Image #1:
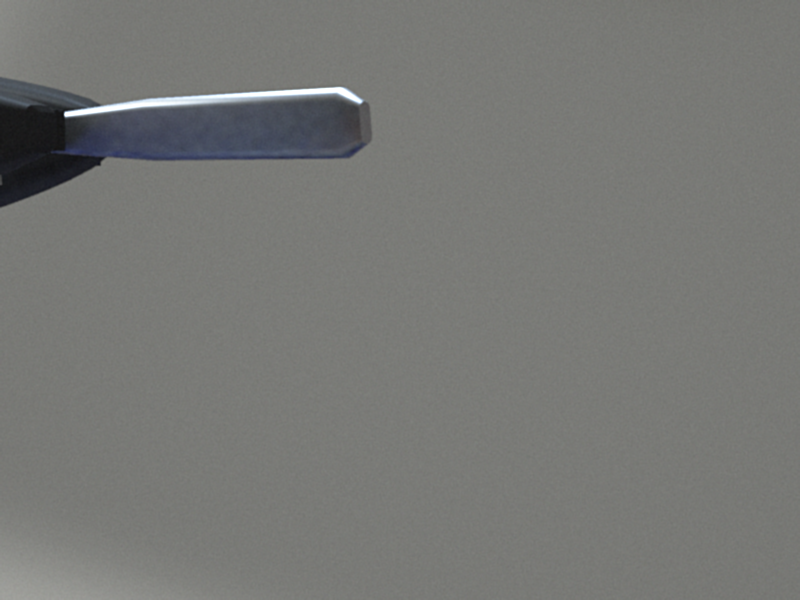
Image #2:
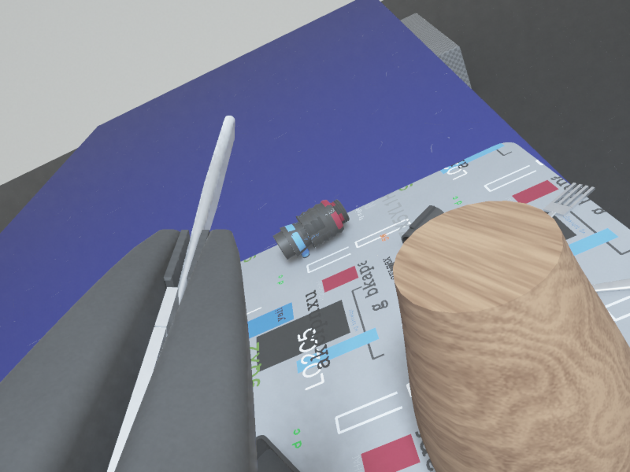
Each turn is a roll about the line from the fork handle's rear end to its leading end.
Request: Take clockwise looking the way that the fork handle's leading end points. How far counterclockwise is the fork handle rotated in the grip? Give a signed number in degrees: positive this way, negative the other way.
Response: -7
